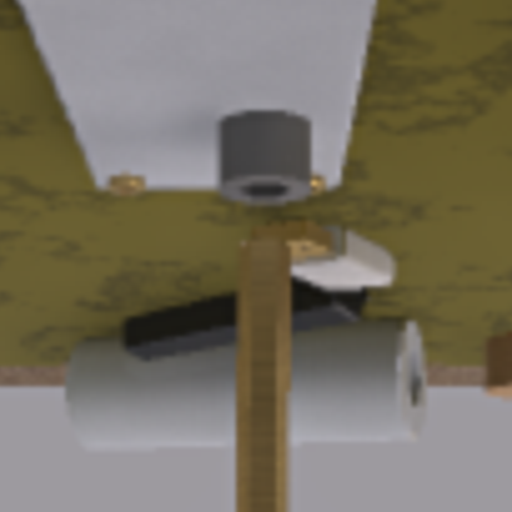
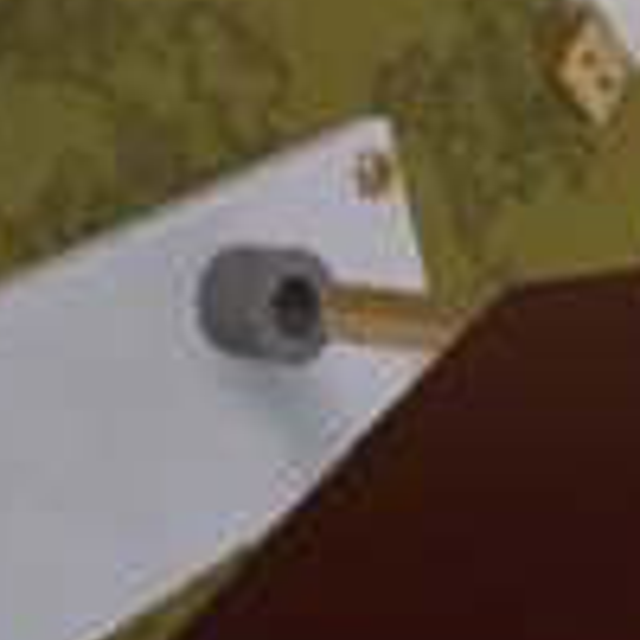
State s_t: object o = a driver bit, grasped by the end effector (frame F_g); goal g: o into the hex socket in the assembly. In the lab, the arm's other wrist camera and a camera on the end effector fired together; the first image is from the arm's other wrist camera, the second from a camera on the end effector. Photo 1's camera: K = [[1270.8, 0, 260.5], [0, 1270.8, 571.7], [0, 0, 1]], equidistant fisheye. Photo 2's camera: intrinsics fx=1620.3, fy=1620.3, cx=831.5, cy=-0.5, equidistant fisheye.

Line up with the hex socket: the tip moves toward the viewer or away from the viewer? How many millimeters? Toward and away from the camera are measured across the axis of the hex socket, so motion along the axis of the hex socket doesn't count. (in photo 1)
0.0 mm
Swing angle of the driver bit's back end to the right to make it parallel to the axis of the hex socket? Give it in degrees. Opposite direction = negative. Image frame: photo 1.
0
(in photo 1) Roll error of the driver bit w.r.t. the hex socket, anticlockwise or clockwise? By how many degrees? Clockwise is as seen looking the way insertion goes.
Hard to tell from this view: somewhere between 10° clockwise and 19° anticlockwise. I'd look again from closer, or from another side.
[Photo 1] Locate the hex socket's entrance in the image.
(264, 190)
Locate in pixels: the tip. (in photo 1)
(264, 242)
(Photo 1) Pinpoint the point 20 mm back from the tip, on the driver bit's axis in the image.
(263, 383)
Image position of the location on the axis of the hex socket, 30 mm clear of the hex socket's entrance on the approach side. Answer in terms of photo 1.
(264, 401)
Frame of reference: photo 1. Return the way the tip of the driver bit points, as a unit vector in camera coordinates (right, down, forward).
[0.01, -1.00, 0.00]
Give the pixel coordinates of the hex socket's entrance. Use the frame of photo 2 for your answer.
(295, 307)
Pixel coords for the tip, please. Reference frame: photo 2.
(342, 313)
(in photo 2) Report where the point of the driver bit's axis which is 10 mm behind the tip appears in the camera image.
(407, 321)
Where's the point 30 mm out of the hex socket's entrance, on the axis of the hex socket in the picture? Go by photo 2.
(495, 330)
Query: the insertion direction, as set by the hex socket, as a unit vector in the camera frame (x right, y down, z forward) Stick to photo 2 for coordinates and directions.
[-0.87, 0.04, 0.49]
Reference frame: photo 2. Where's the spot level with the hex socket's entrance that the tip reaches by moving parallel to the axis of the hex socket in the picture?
(296, 307)
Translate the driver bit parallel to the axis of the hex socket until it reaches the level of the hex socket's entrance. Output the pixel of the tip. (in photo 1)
(264, 190)
